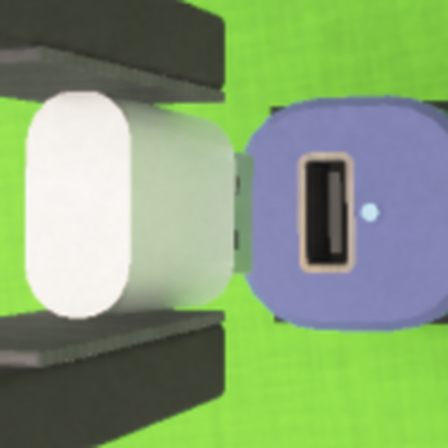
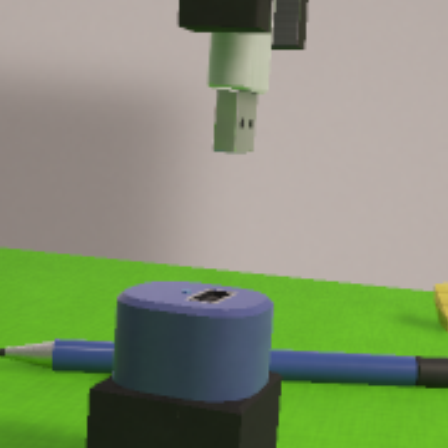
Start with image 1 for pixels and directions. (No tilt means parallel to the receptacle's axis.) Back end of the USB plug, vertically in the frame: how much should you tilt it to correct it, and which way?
2°, down

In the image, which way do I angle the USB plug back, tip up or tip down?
Tip up

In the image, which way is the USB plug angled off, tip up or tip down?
Tip down

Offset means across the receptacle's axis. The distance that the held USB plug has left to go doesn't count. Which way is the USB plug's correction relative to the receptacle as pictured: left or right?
Right

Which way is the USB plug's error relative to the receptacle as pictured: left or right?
Left

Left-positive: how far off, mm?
2.3 mm
